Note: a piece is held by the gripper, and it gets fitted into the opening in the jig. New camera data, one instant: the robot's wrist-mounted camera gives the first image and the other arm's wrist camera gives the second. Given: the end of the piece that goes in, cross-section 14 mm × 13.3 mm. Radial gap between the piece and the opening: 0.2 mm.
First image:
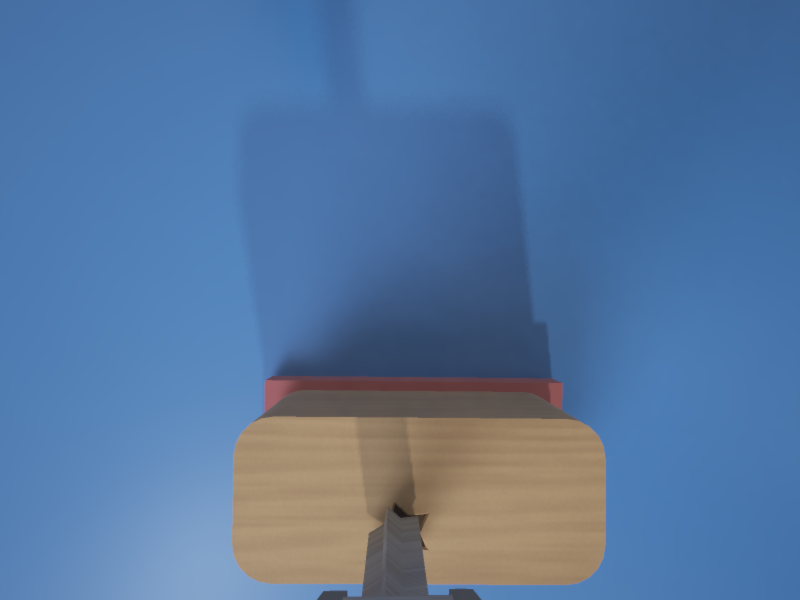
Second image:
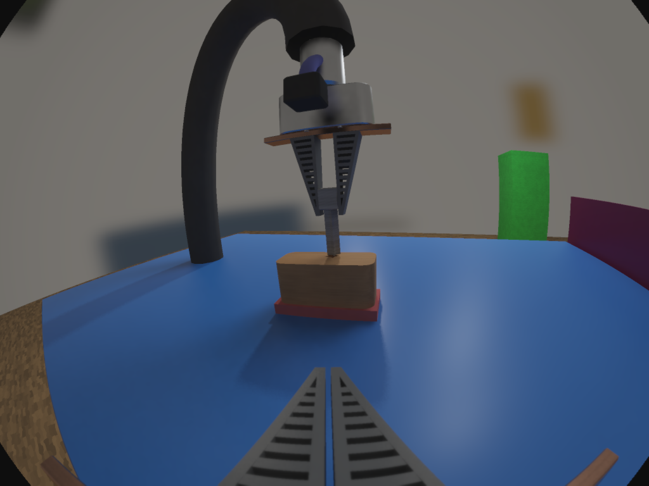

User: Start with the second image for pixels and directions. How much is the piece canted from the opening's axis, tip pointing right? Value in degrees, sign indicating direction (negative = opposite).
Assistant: 1
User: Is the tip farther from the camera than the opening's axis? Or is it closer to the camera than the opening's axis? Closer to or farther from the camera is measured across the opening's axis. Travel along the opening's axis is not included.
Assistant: closer
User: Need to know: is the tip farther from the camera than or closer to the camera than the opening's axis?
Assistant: closer
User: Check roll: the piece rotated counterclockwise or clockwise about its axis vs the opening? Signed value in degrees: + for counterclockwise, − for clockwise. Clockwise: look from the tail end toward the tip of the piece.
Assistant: 1
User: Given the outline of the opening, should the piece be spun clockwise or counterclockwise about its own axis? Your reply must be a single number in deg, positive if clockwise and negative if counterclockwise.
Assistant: 1
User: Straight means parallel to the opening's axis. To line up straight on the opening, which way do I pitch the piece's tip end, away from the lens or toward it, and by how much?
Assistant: Toward the lens, 2°
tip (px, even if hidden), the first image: (396,531)
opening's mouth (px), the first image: (403,531)
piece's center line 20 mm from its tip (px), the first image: (396,567)
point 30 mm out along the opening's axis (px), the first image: (406,593)
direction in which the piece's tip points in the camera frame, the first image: [-0.02, 0.05, 1.00]
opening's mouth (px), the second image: (332,255)
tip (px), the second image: (333,254)
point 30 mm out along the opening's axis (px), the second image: (330,228)
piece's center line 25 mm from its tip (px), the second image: (332,231)
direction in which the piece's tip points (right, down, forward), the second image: [0.08, 0.97, 0.24]
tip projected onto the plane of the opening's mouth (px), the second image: (333,255)
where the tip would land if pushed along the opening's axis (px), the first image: (396,528)
